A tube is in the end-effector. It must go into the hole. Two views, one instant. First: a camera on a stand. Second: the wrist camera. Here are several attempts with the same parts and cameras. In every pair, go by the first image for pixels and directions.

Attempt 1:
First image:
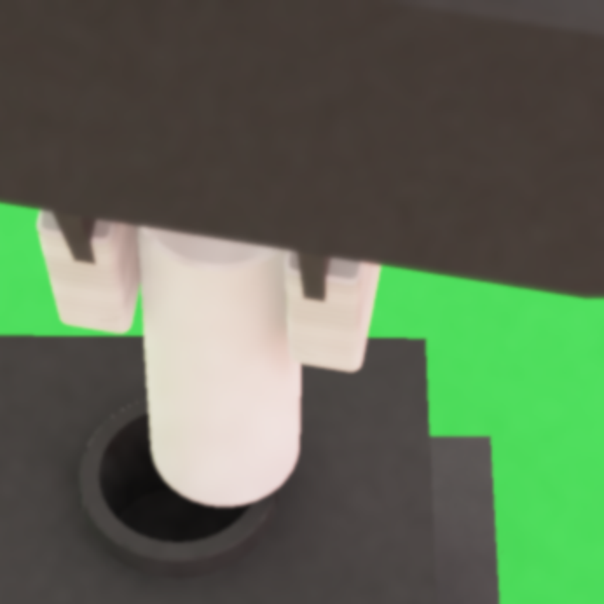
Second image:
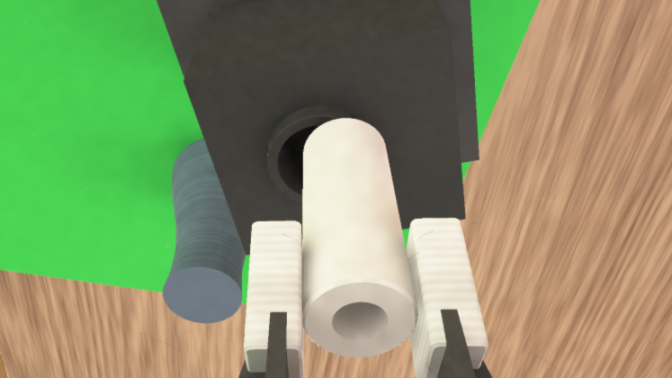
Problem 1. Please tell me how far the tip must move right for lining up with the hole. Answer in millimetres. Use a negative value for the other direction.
-6.8
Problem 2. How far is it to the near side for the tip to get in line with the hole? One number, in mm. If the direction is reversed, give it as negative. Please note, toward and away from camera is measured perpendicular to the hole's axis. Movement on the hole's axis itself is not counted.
3.1
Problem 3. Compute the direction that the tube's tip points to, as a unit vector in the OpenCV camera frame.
[-0.03, 0.52, 0.85]

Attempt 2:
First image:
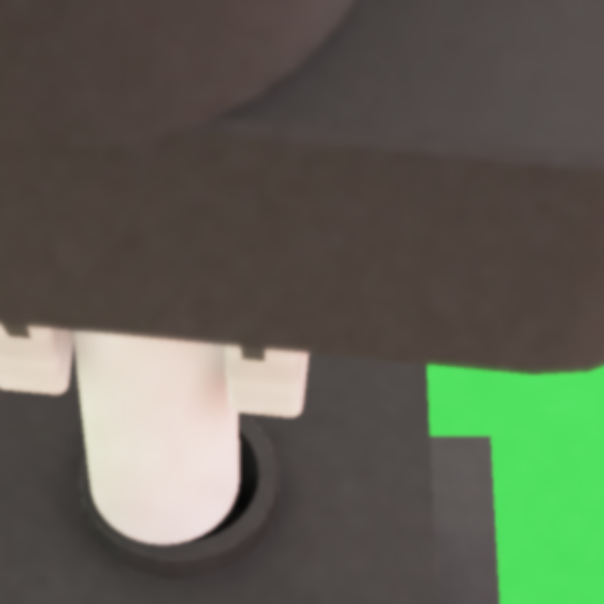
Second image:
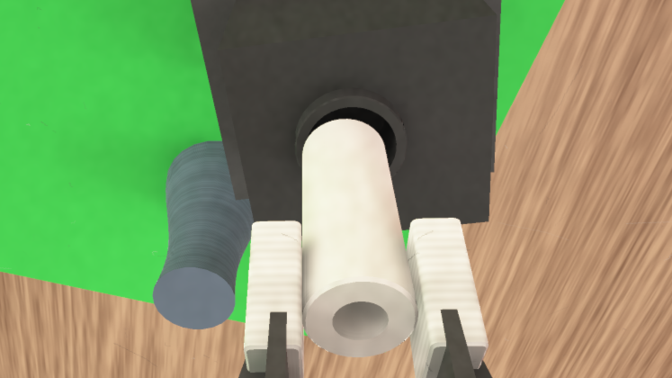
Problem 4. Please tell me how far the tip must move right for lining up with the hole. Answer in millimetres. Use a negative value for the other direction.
2.1
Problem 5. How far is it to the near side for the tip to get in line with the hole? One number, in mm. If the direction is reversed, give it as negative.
-1.2
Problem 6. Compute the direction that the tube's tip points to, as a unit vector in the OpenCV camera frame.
[-0.03, 0.47, 0.88]

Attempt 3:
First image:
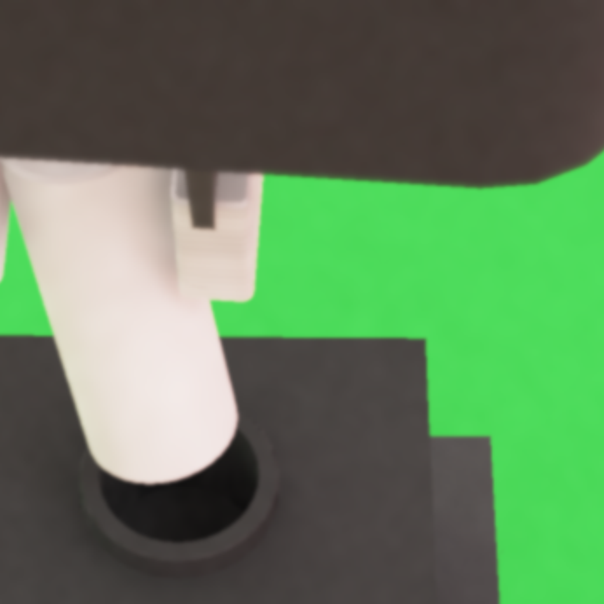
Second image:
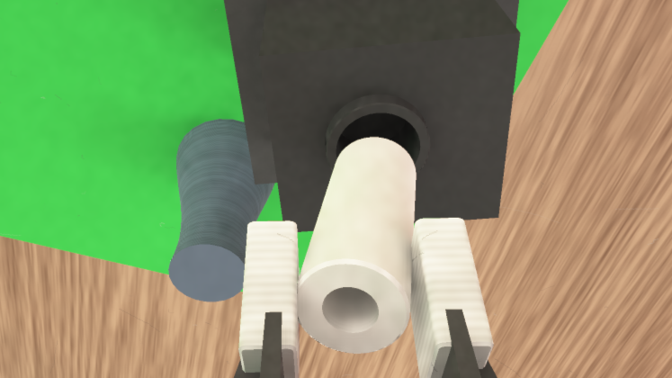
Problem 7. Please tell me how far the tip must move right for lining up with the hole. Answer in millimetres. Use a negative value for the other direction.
2.1
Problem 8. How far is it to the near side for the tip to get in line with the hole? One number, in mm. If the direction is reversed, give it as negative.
0.4
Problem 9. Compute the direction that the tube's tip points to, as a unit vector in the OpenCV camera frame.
[0.13, 0.64, 0.75]

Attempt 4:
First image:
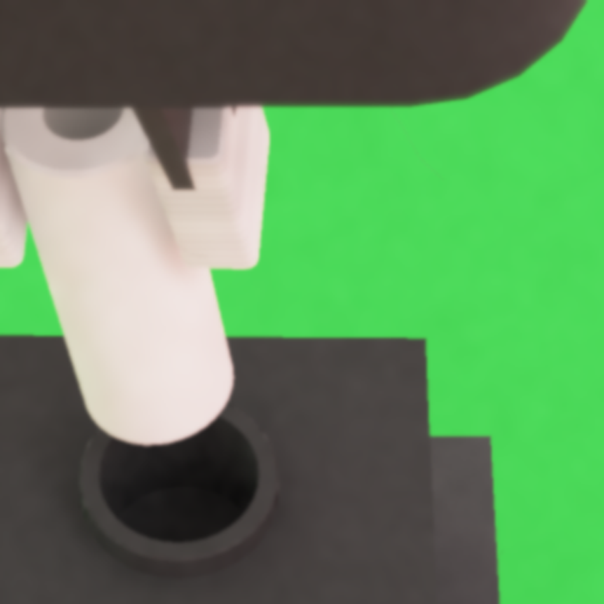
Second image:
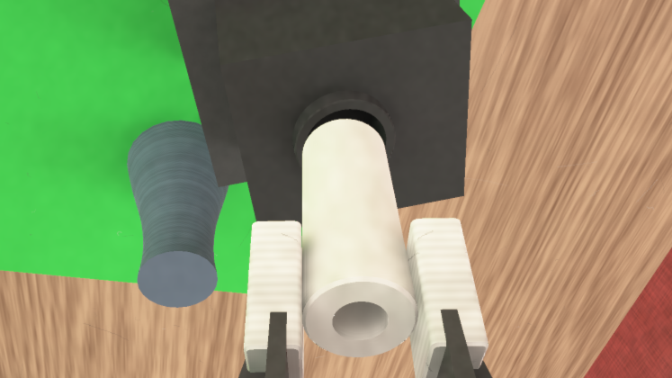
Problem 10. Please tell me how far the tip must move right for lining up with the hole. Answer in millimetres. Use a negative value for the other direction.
2.3
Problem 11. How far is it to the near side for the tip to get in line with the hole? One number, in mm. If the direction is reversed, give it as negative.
6.6
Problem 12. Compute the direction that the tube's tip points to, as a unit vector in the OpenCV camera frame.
[0.10, 0.56, 0.82]

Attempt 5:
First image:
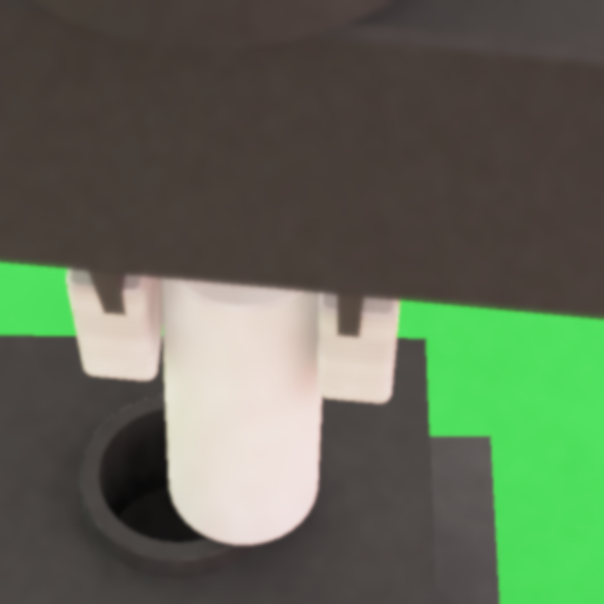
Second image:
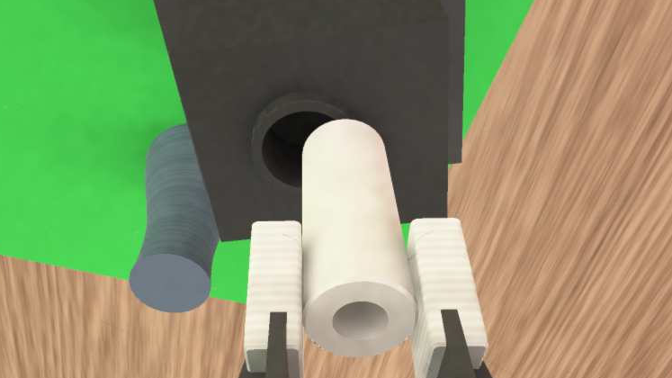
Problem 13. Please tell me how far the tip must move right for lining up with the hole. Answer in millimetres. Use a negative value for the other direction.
-9.2
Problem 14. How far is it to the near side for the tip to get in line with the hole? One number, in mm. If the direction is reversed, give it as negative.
-2.1
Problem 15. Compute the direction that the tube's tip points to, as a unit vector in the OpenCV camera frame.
[-0.03, 0.53, 0.85]
